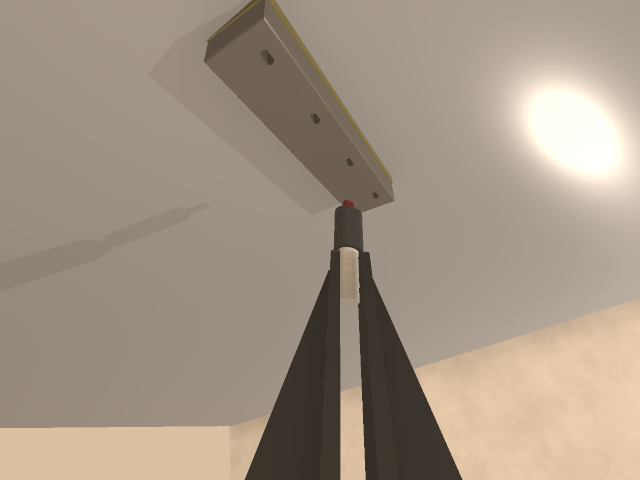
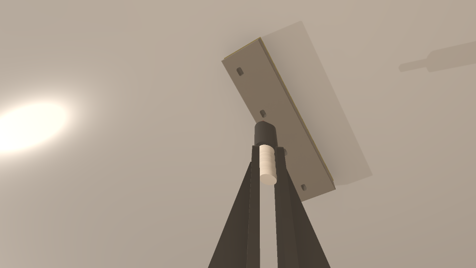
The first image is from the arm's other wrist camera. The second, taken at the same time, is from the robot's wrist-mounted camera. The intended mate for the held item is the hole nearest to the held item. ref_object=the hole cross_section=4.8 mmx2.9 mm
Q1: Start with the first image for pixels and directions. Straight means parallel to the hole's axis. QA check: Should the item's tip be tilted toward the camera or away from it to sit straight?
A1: The tip should be tilted 9° toward the camera.
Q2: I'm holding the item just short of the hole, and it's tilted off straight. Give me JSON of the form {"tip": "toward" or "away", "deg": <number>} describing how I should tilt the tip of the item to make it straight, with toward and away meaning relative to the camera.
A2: {"tip": "toward", "deg": 9}
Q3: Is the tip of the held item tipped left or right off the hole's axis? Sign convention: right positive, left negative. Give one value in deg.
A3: 4
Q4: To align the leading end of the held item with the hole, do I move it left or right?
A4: right
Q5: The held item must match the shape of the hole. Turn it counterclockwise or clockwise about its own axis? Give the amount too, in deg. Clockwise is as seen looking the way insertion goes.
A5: Hard to tell from this view: probably between 40 degrees clockwise and 6 degrees clockwise. A closer look or another angle would help.
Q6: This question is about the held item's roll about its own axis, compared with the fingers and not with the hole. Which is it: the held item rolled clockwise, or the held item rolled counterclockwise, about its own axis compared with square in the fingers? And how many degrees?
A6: Can't tell exactly from this view: probably between 40 degrees clockwise and 6 degrees clockwise. A closer look or another angle would help.
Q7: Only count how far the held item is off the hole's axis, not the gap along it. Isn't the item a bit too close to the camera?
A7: No
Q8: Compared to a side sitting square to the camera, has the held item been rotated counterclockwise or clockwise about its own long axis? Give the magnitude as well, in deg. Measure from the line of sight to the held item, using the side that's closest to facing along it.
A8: Hard to tell from this view: probably between 35 degrees clockwise and 1 degree clockwise. I'd look again from closer, or from another side.
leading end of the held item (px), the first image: (348, 202)
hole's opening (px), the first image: (349, 162)
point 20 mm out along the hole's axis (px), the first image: (353, 200)
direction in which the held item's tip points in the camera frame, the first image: [0.06, -0.77, 0.63]
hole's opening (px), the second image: (263, 113)
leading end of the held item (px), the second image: (264, 123)
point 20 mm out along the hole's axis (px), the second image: (260, 125)
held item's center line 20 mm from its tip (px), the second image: (266, 144)
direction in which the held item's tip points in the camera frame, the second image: [0.06, -0.51, 0.86]
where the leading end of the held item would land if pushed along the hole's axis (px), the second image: (266, 111)
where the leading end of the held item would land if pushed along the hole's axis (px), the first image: (344, 164)
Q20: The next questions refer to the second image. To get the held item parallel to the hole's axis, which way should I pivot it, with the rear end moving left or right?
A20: left
